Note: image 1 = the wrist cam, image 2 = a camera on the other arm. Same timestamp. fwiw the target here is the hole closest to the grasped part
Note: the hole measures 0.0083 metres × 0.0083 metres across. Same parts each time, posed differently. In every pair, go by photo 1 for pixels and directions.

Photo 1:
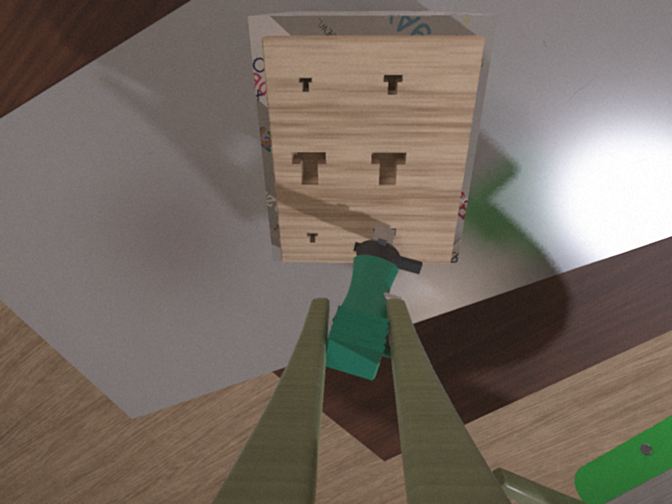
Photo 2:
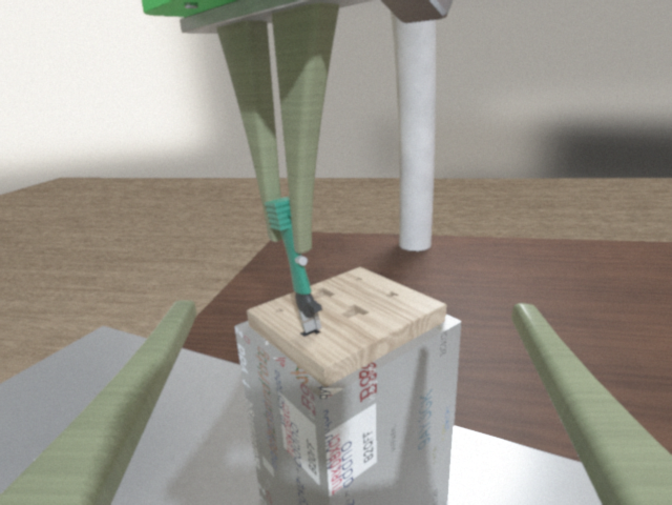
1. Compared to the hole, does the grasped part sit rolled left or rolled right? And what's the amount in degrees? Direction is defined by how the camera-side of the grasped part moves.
Right, 11°

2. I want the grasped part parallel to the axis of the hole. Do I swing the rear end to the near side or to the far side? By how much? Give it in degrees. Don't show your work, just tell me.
Near side, 1°
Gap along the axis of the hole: 0.7 mm

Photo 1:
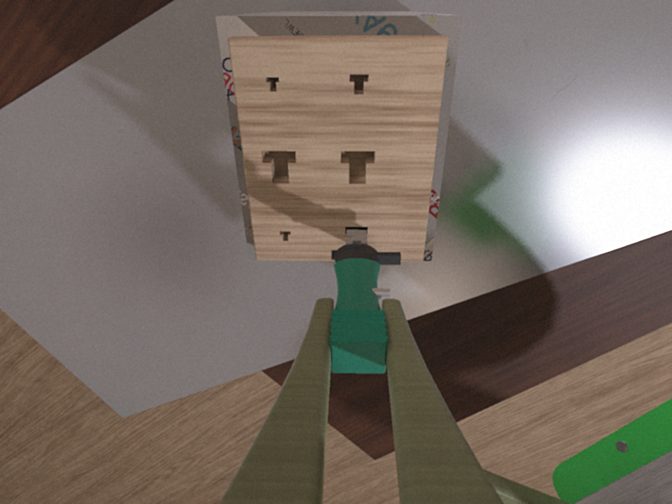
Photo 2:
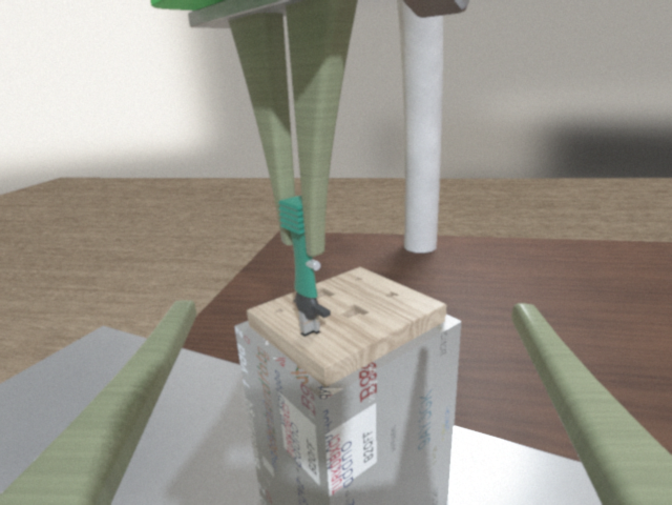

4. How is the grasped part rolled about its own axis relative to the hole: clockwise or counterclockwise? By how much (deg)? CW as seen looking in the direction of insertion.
0°

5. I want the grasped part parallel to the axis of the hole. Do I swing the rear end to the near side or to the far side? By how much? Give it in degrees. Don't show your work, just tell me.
0°
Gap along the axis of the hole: 1.2 mm

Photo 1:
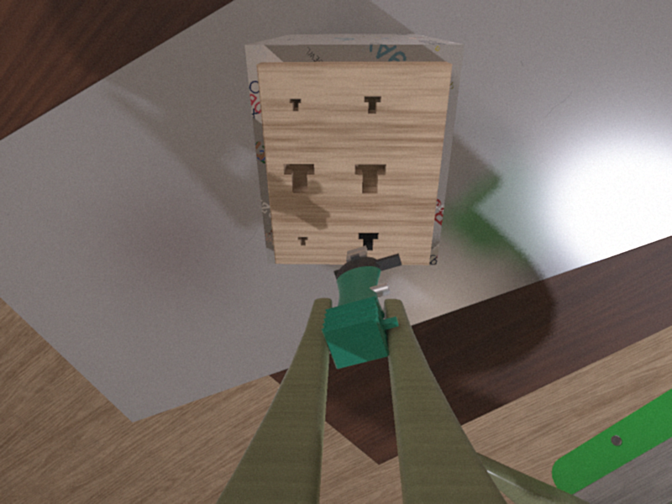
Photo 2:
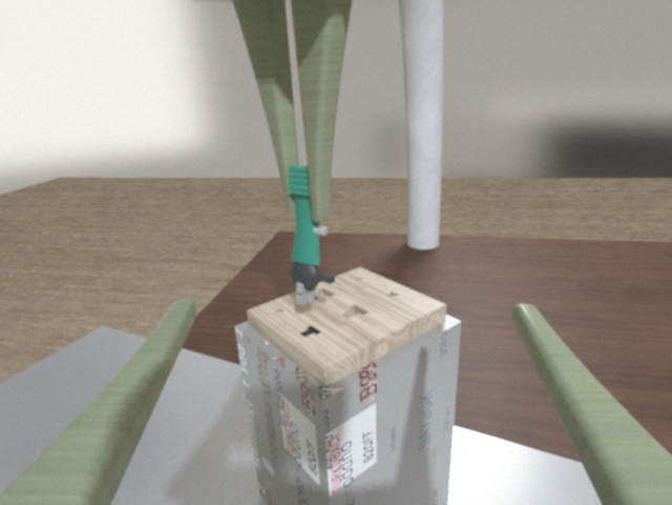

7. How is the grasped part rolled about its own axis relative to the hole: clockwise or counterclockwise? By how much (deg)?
Counterclockwise, 18°

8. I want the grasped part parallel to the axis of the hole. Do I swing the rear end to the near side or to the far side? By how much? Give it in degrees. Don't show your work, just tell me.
Far side, 9°
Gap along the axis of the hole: 13.5 mm

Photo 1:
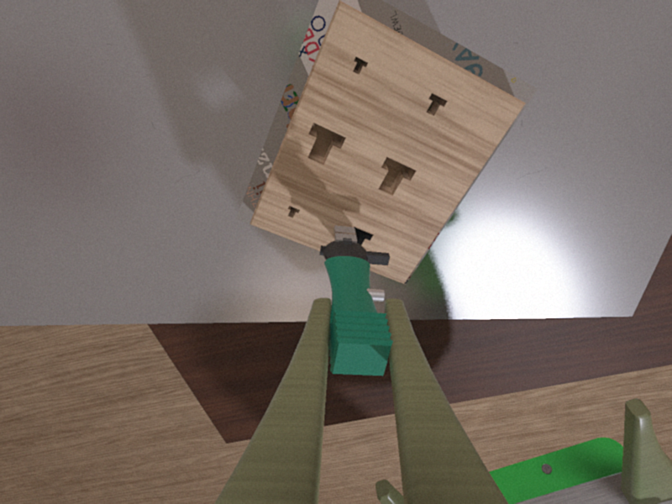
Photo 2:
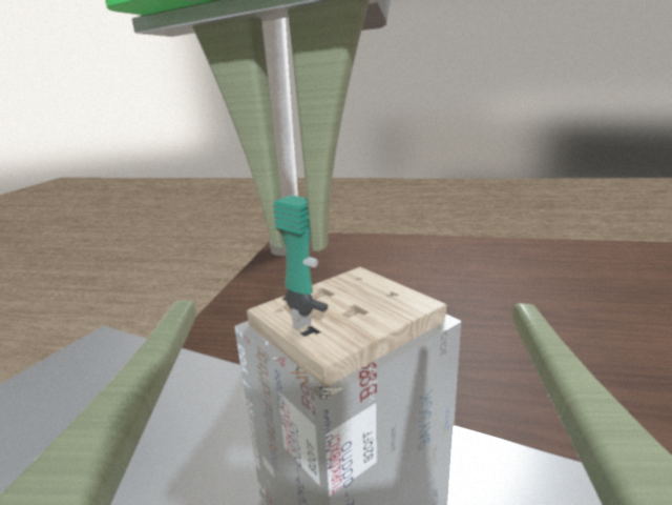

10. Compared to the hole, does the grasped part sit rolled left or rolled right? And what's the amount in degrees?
Left, 17°

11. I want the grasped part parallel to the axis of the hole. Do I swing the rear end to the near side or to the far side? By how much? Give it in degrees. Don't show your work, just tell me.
Near side, 2°
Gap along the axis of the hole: 0.8 mm

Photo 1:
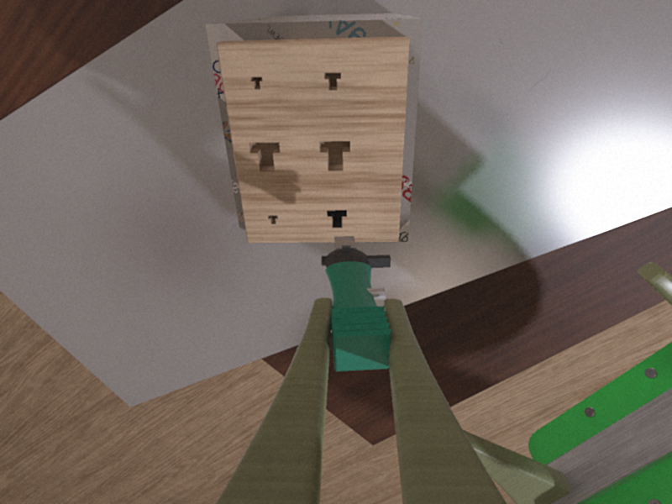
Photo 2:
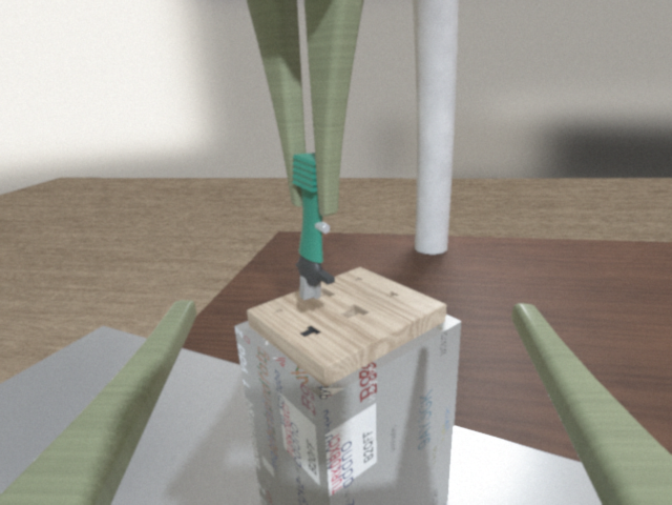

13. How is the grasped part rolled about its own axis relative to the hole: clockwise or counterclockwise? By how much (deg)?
Clockwise, 1°

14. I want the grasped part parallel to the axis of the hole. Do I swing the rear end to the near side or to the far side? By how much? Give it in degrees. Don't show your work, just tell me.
Far side, 4°
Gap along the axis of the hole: 19.9 mm

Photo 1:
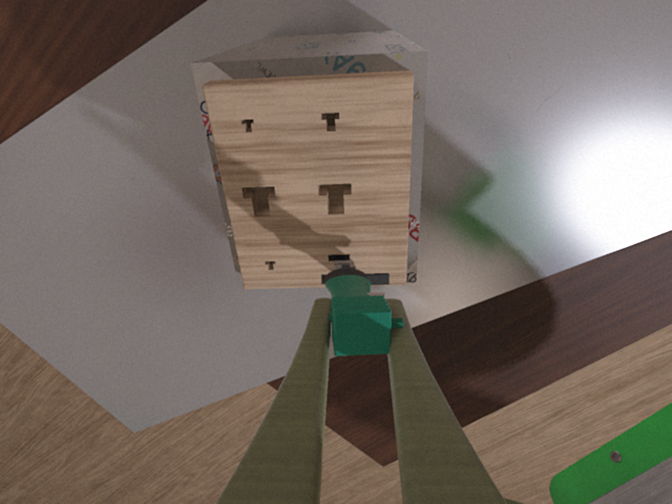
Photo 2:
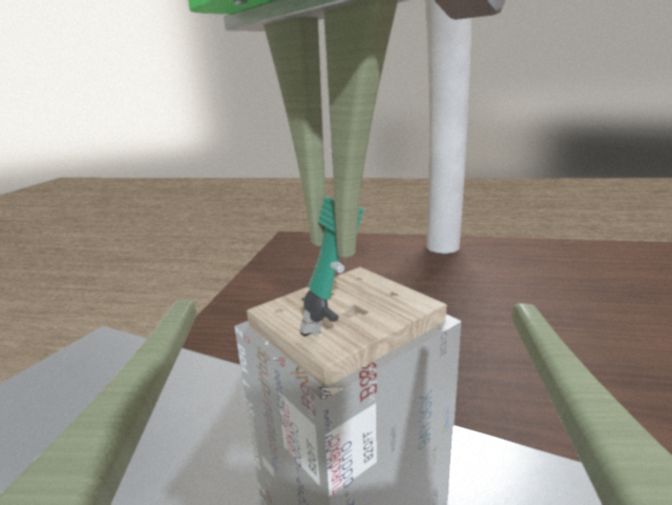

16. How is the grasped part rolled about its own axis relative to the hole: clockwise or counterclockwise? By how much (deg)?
Clockwise, 3°

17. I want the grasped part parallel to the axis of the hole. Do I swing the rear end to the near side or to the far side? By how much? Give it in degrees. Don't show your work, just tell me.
Far side, 19°
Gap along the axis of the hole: 1.8 mm
